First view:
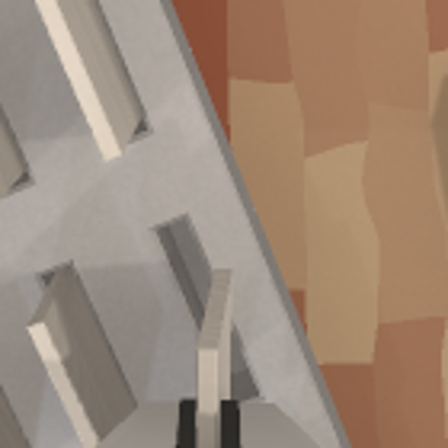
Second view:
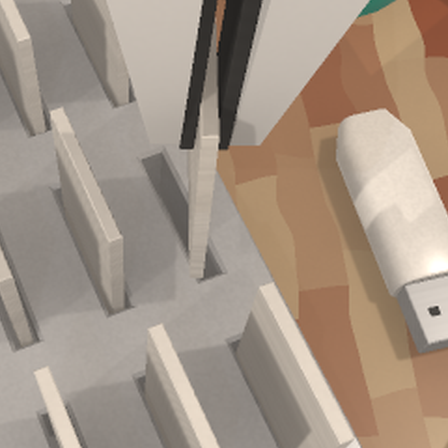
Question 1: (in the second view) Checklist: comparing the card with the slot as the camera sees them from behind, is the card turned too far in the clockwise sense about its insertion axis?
Yes

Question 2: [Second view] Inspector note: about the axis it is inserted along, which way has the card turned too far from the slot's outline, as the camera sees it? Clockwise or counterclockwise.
clockwise

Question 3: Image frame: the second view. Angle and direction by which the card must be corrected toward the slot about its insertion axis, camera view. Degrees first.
23° counterclockwise

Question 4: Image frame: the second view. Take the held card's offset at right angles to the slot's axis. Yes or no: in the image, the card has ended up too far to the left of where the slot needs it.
No

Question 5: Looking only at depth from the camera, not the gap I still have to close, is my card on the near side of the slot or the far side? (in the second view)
It's on the near side.

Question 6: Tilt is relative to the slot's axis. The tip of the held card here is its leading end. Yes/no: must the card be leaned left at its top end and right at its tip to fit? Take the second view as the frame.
no
